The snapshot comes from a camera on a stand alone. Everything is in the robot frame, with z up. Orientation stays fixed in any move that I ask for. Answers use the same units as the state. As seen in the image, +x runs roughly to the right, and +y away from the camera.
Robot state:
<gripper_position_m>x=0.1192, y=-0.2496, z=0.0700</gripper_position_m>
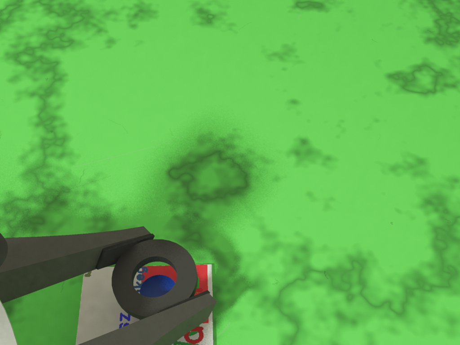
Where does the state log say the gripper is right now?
x=0.1192, y=-0.2496, z=0.0700
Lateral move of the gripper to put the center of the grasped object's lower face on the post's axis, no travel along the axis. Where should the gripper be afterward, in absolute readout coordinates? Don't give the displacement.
x=0.1199, y=-0.2503, z=0.0700
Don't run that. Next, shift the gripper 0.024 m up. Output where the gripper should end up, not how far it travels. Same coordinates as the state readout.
x=0.1192, y=-0.2496, z=0.0940
